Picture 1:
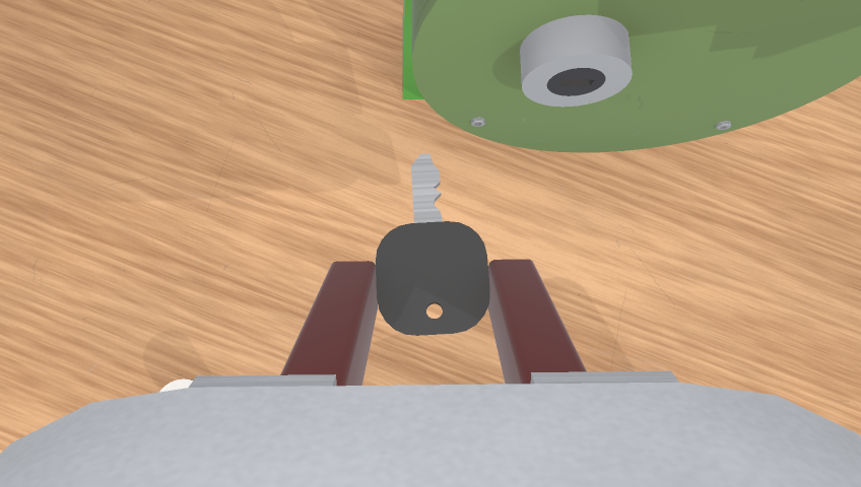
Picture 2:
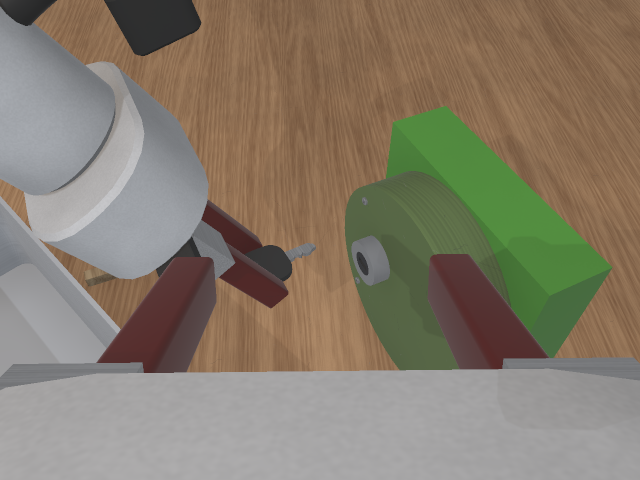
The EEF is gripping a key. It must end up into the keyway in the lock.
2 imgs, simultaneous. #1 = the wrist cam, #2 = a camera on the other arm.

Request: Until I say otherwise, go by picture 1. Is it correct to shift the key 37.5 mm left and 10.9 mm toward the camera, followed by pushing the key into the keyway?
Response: No. That move goes the wrong way. Swing the key's back end 3 deg left, pivoting on its leading end. Roll it 3 deg clockwise, as seen from its back end. Shift the key 37.5 mm right and 10.9 mm toward the camera. Then push it straight in.

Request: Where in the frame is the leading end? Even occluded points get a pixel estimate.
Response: [425, 155]

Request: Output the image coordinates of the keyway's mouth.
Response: [575, 82]

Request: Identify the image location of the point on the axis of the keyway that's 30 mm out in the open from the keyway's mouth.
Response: [584, 204]

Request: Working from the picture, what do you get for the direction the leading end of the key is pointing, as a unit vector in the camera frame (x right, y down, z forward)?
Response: [-0.06, -0.97, 0.23]

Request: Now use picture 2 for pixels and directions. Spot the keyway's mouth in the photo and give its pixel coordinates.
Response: [362, 263]

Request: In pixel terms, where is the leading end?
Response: [314, 246]

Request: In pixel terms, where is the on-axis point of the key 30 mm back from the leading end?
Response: [268, 265]

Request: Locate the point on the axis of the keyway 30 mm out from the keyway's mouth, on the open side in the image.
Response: [311, 282]

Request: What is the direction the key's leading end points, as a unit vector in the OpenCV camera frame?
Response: [0.88, -0.36, 0.31]

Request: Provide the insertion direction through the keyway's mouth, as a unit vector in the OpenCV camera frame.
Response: [0.90, -0.32, 0.28]

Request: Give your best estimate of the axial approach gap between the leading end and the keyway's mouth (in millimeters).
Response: 11.8 mm

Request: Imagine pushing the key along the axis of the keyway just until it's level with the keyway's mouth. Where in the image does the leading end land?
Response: [332, 240]

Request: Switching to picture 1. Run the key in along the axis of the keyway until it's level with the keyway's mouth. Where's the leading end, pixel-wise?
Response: [424, 113]
